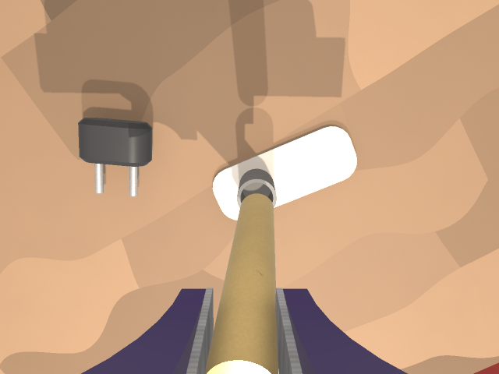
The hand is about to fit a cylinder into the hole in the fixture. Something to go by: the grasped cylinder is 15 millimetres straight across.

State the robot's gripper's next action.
Swing the cylinder's back end 2° to the right and 5° nearer to the camera, pivoting on its tip. Then push it straight in.

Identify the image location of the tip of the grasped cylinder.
(256, 209)

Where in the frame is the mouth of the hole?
(256, 198)

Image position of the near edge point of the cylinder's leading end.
(256, 193)

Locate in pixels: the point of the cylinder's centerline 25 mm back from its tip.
(254, 234)

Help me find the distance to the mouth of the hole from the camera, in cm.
16.9 cm

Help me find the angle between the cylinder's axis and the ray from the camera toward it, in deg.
23

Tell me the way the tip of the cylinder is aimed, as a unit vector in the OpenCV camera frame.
[0.06, -0.32, 0.95]

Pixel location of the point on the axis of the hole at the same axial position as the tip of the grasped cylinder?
(256, 208)

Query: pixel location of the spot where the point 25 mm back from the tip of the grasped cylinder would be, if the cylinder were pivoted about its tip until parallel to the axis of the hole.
(257, 229)
